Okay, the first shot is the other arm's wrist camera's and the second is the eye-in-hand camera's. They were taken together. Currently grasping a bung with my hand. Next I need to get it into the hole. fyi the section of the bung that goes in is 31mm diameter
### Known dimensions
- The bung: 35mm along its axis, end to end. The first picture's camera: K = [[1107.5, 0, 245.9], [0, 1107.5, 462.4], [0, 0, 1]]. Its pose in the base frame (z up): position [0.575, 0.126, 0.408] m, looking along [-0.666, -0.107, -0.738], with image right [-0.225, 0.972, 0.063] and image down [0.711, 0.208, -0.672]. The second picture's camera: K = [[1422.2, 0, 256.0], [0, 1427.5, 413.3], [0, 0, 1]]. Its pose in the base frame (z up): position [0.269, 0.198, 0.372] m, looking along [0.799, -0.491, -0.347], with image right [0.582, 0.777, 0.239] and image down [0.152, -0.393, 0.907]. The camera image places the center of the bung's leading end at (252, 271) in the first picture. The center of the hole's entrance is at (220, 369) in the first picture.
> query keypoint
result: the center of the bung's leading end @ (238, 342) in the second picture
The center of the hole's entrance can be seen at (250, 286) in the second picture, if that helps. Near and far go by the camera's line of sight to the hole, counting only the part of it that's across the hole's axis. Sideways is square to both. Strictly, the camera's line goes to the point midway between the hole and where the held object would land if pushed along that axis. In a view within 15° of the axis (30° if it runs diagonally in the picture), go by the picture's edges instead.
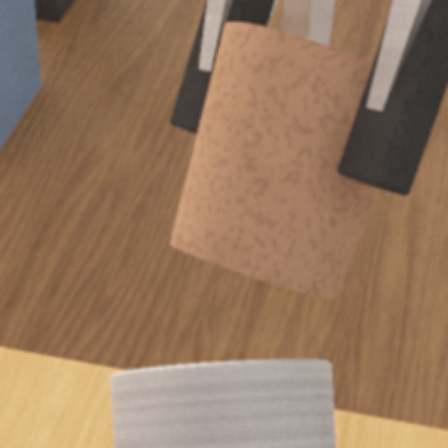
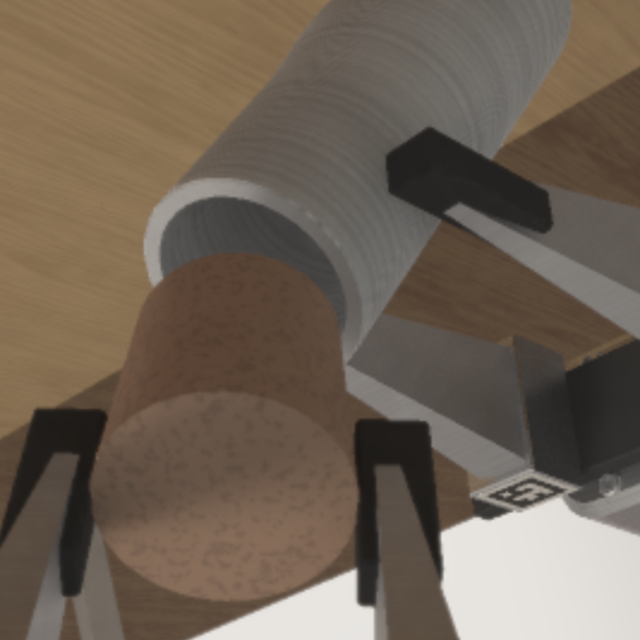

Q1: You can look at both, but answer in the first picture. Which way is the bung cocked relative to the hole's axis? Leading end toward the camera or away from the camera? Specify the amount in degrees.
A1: 12 degrees away
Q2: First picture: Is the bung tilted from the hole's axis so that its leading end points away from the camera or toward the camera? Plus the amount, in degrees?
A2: 12 degrees away
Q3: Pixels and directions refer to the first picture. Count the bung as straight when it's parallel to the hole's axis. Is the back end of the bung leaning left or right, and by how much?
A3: Right, 22°
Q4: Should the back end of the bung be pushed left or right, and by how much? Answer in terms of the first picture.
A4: Left, 22°
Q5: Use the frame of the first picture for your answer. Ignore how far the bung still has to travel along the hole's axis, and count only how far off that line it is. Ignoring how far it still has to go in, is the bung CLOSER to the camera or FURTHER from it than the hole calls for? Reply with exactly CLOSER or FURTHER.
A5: CLOSER
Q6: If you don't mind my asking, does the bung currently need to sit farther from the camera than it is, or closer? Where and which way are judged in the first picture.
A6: farther
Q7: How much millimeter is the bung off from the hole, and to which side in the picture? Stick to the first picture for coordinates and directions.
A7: 6.5 mm to the right
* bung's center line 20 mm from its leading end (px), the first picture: (291, 154)
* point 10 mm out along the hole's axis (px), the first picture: (216, 310)
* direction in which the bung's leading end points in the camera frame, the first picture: [-0.31, 0.92, 0.22]
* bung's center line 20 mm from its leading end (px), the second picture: (230, 426)
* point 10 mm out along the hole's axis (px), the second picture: (221, 325)
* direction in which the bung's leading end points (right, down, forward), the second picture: [0.04, -0.59, 0.81]
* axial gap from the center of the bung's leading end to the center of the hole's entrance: 15.9 mm
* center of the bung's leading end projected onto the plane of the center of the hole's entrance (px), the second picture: (285, 279)
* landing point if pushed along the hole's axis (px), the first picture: (258, 366)
